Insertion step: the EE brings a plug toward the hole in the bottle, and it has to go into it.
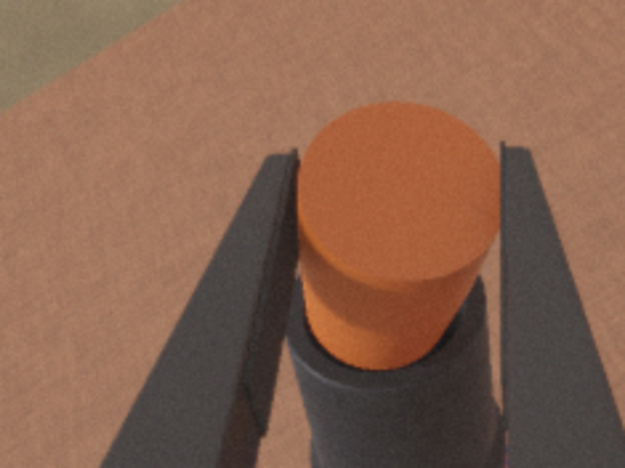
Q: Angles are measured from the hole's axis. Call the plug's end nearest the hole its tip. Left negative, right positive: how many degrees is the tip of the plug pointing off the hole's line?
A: -10°
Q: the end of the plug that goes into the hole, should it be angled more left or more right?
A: right
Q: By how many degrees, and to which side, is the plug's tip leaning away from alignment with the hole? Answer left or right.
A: 10 degrees, left
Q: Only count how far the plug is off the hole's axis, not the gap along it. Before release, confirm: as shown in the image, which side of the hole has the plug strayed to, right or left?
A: Left
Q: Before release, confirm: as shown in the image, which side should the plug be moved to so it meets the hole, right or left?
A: Right
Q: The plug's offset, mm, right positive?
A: -0.9 mm
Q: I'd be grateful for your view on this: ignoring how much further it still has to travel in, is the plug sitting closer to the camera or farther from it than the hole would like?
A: closer
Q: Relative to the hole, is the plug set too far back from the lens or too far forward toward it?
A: Too far forward toward the lens, 3.5 mm.
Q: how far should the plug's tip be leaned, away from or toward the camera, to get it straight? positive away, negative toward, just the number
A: -15°
